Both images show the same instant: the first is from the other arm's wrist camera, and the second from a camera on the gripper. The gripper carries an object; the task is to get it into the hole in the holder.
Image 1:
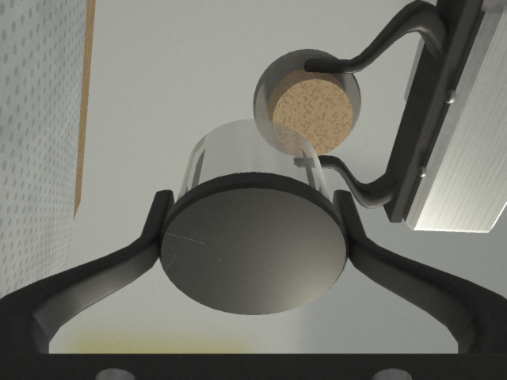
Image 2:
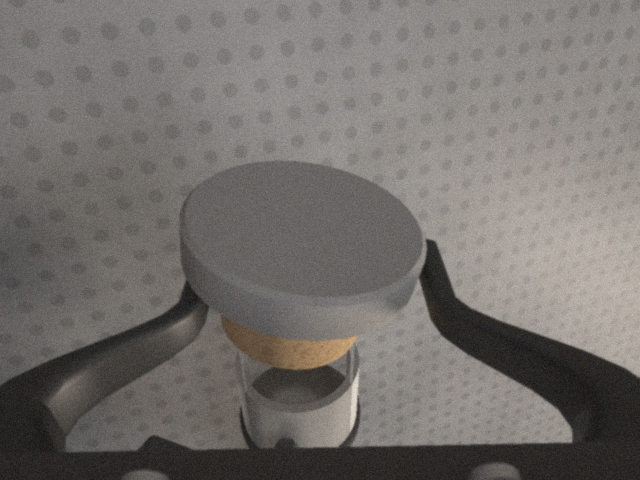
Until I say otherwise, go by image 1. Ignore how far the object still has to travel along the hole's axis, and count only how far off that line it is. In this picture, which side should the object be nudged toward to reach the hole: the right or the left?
It should be nudged toward the left.
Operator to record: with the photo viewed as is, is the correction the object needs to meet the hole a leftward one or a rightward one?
Leftward
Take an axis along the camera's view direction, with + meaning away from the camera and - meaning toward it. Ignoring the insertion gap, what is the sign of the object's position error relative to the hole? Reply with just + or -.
+
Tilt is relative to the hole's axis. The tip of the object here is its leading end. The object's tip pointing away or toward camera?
toward
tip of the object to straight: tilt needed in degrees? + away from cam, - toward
+9°
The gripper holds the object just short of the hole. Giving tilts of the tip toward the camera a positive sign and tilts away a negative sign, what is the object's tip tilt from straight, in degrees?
+9°
